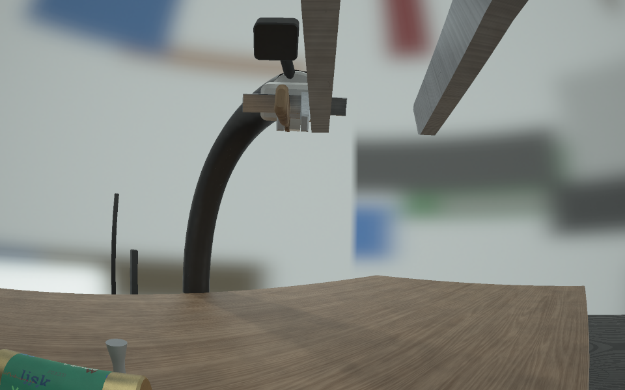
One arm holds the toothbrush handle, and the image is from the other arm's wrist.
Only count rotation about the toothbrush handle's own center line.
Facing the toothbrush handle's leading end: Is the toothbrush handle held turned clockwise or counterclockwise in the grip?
Clockwise
